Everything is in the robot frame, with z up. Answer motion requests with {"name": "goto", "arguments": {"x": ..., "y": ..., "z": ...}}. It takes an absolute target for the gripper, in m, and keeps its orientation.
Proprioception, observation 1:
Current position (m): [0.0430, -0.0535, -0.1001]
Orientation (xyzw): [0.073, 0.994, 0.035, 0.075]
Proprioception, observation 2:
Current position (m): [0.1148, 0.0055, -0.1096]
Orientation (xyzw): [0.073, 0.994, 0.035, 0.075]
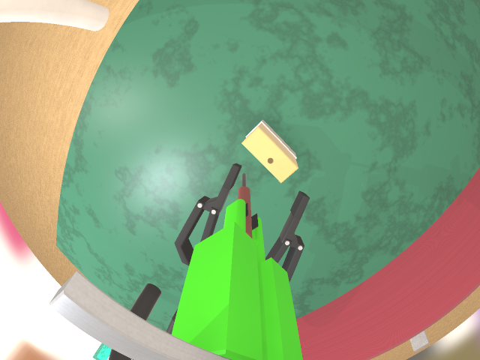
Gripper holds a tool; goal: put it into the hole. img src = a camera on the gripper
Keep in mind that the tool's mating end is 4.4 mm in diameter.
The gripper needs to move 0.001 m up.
{"name": "goto", "arguments": {"x": 0.1148, "y": 0.0055, "z": -0.1086}}

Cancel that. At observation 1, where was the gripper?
[0.0430, -0.0535, -0.1001]
